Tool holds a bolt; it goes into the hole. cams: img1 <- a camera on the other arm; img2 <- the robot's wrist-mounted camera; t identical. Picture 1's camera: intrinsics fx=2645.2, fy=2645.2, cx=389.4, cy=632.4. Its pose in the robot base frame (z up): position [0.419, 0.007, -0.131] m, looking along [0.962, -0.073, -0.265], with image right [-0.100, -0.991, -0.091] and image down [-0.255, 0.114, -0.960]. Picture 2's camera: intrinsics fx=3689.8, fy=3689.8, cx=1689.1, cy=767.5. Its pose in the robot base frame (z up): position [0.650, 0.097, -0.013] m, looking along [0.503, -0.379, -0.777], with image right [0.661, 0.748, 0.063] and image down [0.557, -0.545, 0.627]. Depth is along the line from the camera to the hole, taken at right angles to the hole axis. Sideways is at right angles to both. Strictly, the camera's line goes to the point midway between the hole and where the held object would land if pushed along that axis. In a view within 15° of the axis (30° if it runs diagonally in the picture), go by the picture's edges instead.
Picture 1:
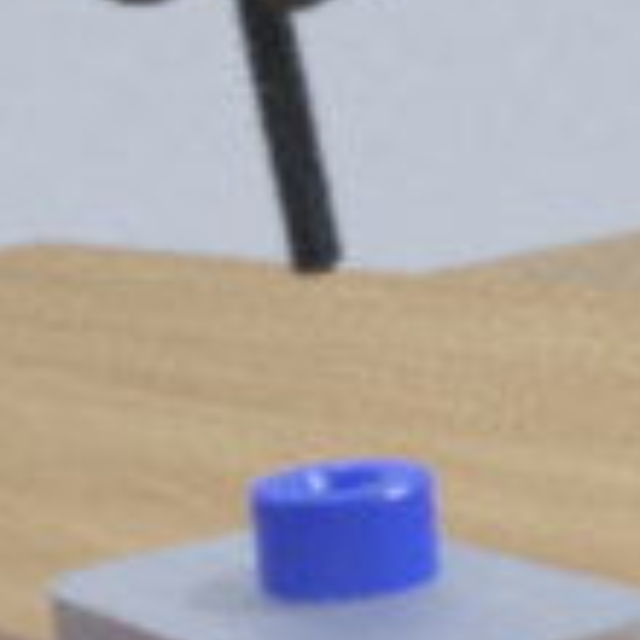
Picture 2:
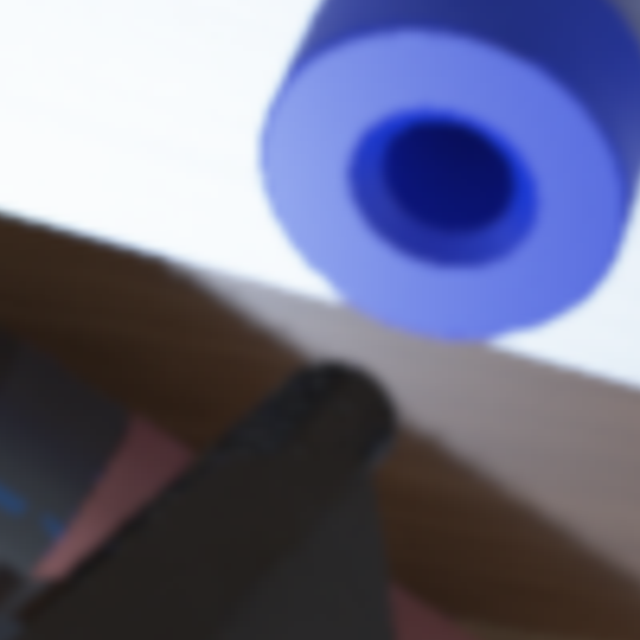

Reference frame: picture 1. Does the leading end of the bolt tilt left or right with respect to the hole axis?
Right
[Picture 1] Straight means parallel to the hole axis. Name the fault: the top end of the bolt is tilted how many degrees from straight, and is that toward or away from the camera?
14 degrees toward the camera
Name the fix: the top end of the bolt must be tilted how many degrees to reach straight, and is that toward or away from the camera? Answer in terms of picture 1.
14 degrees away from the camera
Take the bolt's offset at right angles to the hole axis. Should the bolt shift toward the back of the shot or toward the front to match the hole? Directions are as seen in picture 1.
Toward the back
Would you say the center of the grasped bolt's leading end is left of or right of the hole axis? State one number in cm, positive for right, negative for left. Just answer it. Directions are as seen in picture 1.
-0.01
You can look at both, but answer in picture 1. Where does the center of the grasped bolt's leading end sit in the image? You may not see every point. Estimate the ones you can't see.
x=318, y=266
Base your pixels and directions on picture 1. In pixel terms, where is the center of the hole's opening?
x=340, y=480
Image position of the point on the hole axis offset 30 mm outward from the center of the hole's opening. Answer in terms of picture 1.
x=311, y=190
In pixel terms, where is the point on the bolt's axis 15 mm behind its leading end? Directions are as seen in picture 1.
x=288, y=126
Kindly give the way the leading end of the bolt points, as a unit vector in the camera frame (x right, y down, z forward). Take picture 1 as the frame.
[0.18, 0.85, 0.49]
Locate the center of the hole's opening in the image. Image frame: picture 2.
x=443, y=189
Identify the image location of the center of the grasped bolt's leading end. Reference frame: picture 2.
x=341, y=413
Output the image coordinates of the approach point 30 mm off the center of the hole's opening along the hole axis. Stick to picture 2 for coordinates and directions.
x=316, y=513
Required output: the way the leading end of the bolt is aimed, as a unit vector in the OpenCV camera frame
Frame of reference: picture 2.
[0.01, -0.41, 0.91]
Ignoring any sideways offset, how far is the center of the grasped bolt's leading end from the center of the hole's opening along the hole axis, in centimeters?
2.24 cm
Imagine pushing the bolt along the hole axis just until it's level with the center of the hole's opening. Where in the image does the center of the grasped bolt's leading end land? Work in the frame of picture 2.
x=434, y=180
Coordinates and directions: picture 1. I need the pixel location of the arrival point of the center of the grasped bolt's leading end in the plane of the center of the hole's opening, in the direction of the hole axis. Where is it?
x=339, y=481
